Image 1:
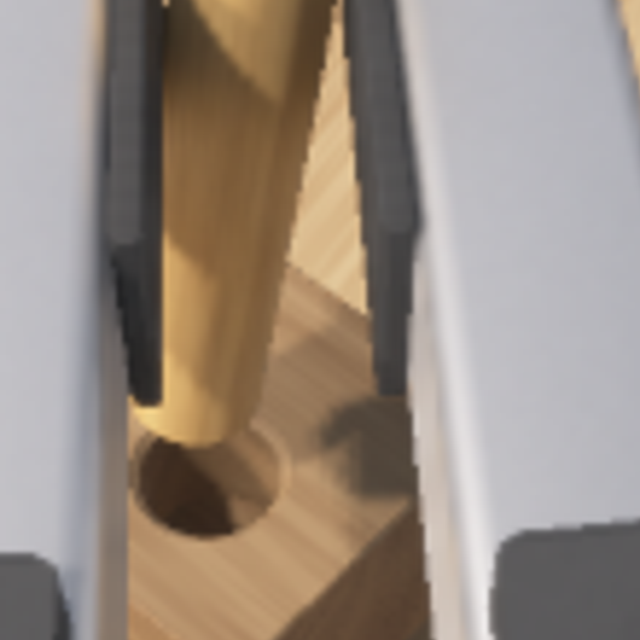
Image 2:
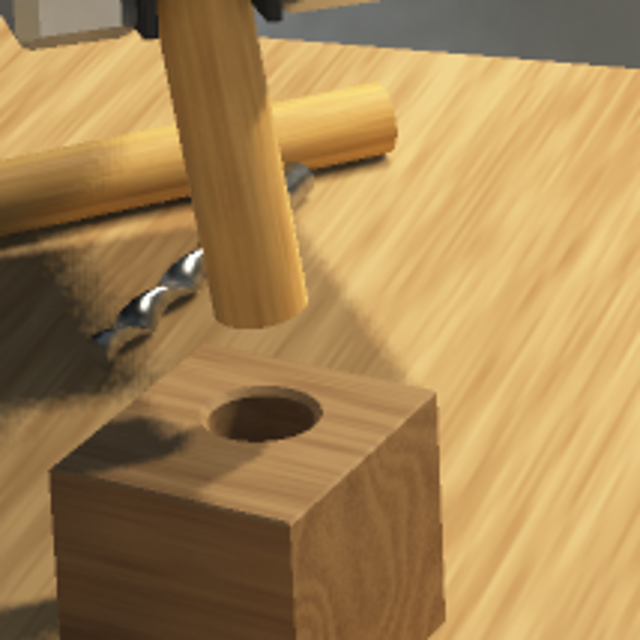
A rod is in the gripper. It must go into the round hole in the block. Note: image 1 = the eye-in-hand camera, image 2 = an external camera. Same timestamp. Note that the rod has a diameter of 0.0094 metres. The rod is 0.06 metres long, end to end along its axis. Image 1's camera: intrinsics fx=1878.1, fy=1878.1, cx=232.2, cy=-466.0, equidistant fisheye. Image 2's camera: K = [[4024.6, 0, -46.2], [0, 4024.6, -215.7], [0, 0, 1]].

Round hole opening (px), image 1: (209, 471)
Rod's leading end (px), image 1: (194, 389)
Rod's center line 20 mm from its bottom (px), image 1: (218, 220)
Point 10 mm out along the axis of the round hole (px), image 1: (203, 403)
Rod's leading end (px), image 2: (260, 306)
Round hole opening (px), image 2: (260, 413)
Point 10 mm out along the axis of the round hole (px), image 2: (255, 322)
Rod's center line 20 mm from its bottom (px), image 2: (225, 124)
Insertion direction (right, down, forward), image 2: [0.07, 0.95, 0.30]
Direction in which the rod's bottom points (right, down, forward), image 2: [0.20, 0.92, 0.33]
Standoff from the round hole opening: 12 mm
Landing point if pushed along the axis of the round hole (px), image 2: (266, 413)
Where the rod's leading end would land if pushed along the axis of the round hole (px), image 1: (202, 469)

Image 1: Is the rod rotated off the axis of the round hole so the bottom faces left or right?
Left

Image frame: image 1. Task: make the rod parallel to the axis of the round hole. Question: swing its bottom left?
No

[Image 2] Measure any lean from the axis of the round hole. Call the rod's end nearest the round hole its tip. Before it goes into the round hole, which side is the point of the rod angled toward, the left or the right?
It's angled toward the right.

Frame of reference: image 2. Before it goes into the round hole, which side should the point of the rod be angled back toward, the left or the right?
It should be angled back toward the left.
